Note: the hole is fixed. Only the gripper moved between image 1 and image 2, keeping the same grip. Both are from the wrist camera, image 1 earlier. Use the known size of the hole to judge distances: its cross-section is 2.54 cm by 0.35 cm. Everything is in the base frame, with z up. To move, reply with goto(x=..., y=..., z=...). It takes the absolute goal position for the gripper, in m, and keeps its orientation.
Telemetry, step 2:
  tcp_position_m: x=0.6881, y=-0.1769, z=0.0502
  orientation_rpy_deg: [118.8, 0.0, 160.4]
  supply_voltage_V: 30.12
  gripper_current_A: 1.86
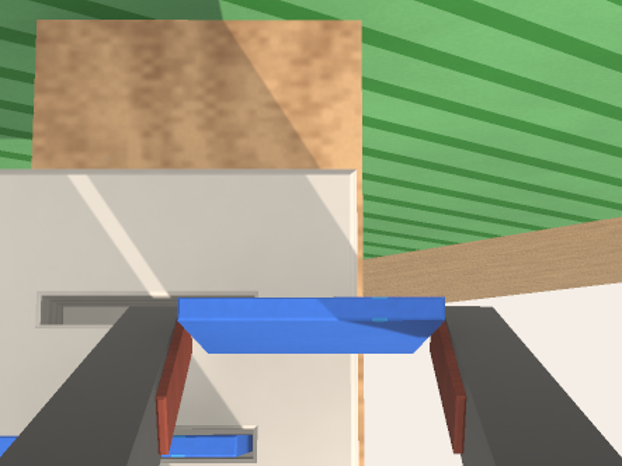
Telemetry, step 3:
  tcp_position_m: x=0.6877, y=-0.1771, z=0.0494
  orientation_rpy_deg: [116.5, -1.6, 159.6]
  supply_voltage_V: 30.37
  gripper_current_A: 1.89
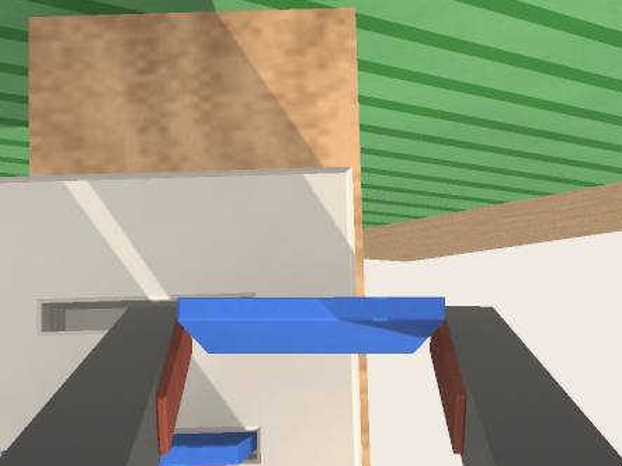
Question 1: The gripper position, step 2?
x=0.6881, y=-0.1769, z=0.0502
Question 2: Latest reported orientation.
[116.5, -1.6, 159.6]
